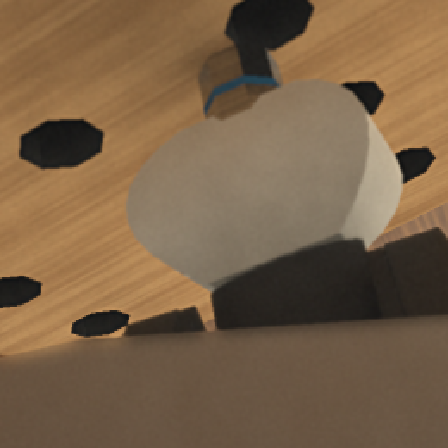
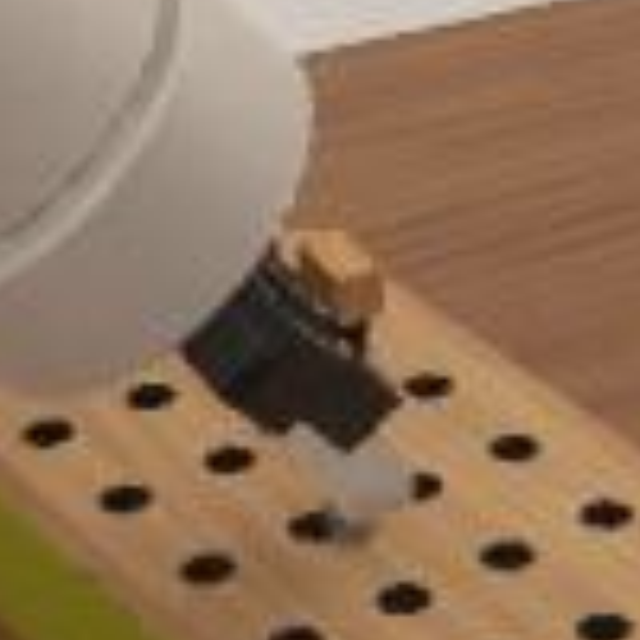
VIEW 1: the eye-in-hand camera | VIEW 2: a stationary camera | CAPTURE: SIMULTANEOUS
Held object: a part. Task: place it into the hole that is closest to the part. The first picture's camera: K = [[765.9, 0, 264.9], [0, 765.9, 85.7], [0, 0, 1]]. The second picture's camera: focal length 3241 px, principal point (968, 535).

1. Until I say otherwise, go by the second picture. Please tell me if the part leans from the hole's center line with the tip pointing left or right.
left

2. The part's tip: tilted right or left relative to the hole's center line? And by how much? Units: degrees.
2 deg left

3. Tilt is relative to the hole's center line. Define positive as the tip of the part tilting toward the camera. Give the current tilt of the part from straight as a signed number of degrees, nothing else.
-3

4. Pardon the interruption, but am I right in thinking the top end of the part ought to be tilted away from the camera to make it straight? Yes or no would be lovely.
Yes

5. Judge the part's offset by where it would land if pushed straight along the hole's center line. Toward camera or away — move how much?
4.6 mm away from the camera.

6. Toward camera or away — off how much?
4.6 mm toward the camera.
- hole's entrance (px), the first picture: (269, 20)
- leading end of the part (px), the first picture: (237, 68)
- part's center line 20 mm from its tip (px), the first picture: (268, 196)
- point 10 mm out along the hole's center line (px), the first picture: (291, 78)
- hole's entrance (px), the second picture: (314, 527)
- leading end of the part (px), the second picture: (351, 534)
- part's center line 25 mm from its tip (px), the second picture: (347, 435)
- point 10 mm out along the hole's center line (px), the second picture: (310, 487)
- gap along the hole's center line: 0.5 mm
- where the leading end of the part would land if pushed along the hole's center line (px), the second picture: (351, 536)
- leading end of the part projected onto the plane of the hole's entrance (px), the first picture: (236, 65)
